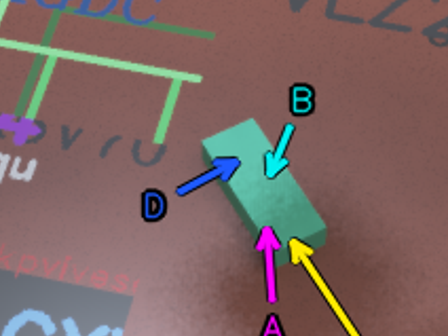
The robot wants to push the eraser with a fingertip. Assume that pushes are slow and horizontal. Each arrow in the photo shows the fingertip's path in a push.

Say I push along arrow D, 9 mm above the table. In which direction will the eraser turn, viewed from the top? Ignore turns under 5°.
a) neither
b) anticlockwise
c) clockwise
c

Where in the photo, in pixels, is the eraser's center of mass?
[262, 192]

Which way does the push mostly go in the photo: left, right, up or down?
right
